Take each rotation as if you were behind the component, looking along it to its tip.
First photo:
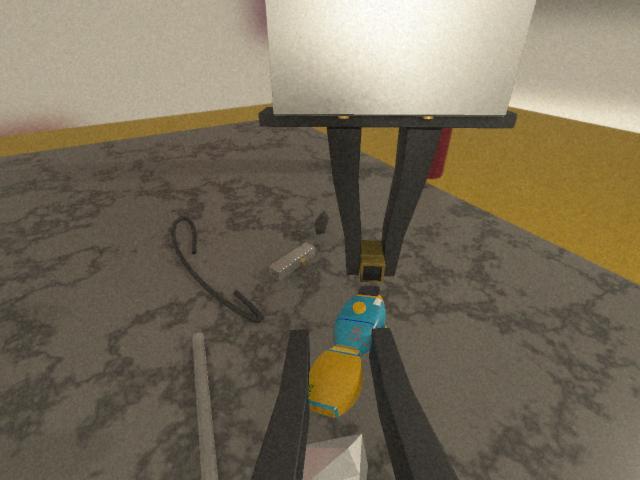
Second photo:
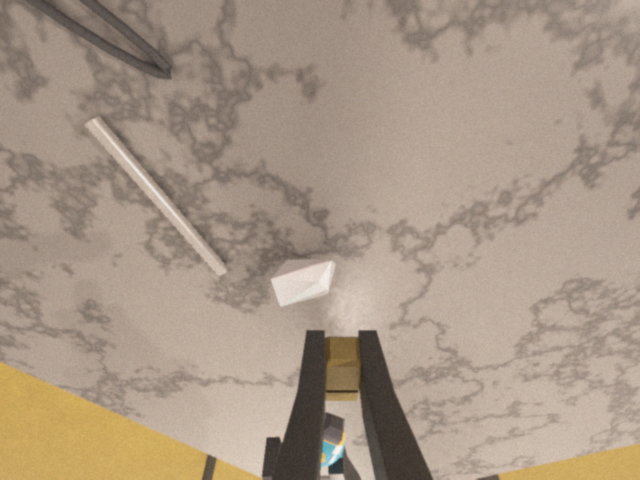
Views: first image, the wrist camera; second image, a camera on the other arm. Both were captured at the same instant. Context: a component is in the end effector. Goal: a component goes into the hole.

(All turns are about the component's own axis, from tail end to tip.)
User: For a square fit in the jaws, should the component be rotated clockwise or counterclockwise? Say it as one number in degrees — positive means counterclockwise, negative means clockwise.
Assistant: -11
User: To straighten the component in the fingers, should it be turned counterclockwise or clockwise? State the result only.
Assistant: clockwise
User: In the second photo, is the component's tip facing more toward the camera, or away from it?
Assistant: toward
